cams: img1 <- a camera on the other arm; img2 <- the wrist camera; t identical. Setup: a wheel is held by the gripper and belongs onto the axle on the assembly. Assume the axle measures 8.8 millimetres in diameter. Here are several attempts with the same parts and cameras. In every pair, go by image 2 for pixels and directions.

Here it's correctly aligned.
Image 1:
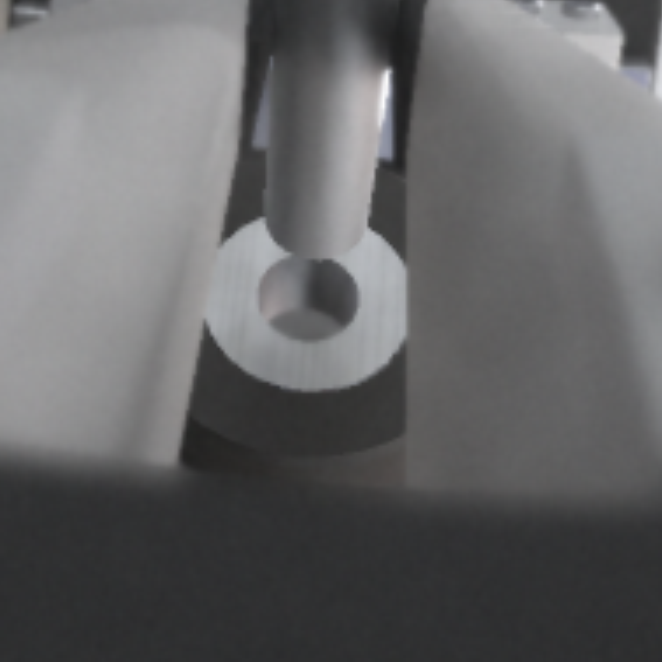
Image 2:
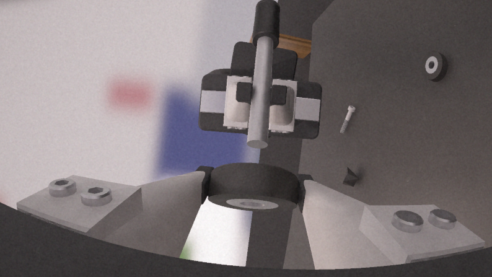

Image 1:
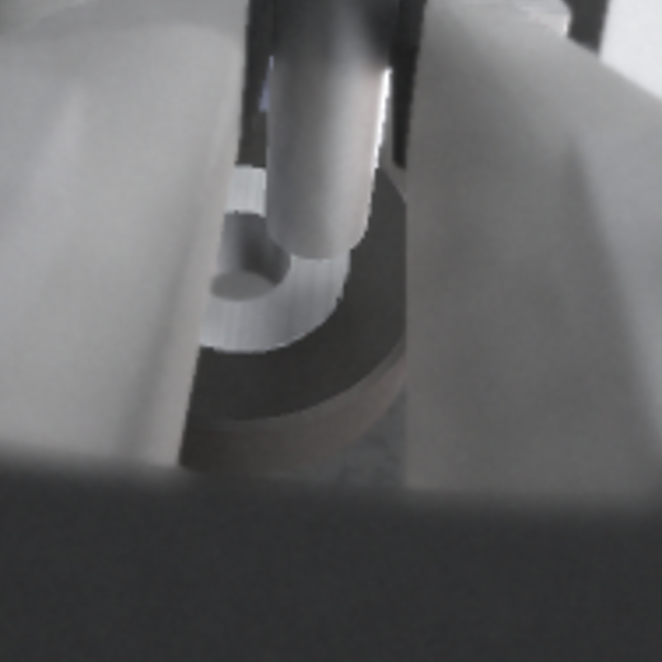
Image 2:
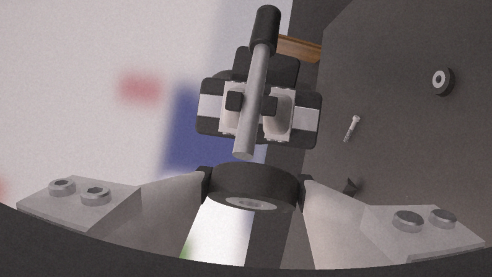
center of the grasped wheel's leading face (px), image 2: (255, 176)
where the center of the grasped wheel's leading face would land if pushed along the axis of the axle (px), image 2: (258, 158)
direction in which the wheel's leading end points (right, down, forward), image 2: [0.15, -0.90, 0.42]
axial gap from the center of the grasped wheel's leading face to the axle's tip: 0.0081 m
